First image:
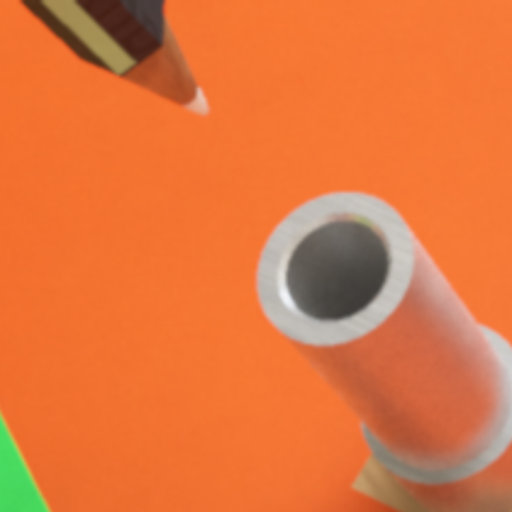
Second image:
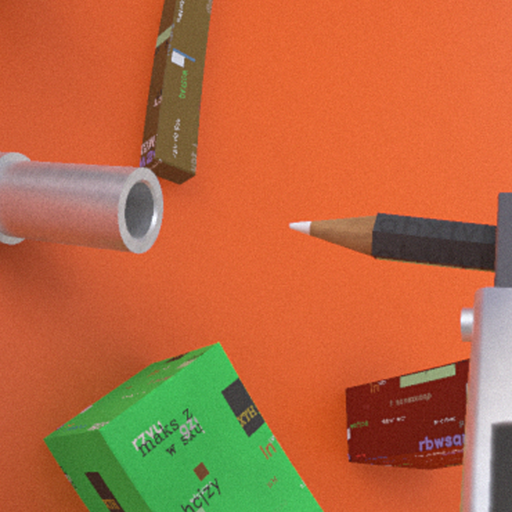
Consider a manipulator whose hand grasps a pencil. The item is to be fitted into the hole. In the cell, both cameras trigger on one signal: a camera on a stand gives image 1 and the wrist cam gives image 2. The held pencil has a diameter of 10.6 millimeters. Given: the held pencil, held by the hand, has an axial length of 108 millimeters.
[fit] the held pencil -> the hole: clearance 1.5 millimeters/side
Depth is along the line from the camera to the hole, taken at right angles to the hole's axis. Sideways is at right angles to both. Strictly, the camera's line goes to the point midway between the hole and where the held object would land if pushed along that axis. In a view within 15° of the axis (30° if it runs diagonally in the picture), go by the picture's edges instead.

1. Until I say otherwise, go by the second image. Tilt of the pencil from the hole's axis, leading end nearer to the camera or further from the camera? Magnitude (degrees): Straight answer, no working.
Nearer, 2.6°
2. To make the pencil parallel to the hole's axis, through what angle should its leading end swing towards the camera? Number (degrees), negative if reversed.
-2.6
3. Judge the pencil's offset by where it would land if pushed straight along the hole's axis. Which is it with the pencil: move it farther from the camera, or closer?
Move it farther from the camera, 0.7 mm.
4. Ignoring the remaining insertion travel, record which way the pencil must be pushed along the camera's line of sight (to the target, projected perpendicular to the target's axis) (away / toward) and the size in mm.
Away, 0.7 mm
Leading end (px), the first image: (204, 111)
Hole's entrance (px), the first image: (334, 267)
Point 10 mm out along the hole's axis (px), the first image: (306, 233)
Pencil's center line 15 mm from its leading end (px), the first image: (142, 49)
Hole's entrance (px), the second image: (141, 210)
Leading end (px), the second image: (290, 225)
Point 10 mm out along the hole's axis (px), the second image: (176, 213)
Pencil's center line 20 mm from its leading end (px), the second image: (378, 236)
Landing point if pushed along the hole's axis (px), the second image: (140, 213)
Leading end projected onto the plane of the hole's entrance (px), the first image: (328, 264)
